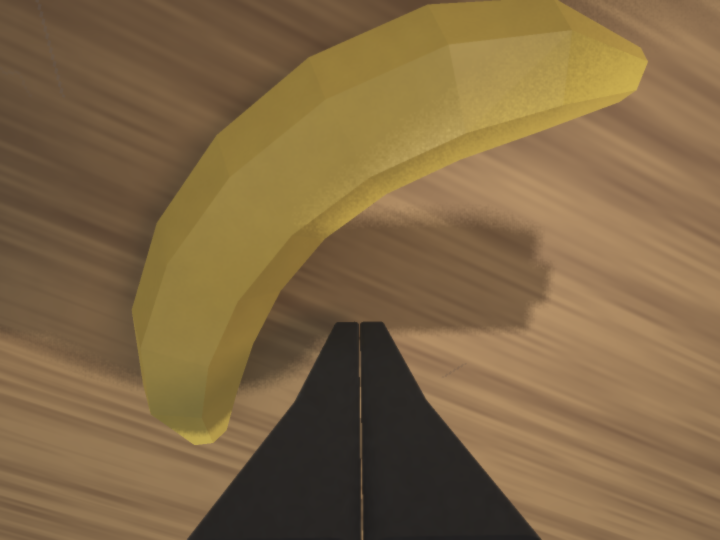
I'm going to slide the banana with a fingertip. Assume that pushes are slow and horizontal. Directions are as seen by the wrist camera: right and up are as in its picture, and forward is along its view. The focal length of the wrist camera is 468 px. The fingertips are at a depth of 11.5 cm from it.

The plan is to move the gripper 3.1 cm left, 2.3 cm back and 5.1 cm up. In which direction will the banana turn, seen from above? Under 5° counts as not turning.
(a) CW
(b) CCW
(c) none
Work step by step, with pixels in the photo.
The push goes from (359, 332) to (199, 90).
In the photo, it goes mostly up.
The center of mass is at (302, 215).
The push's line passes left of the center of mass.
Pushing up, left of the center of mass, turns it clockwise.
Answer: a

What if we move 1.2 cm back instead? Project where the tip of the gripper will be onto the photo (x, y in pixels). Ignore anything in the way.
(359, 339)
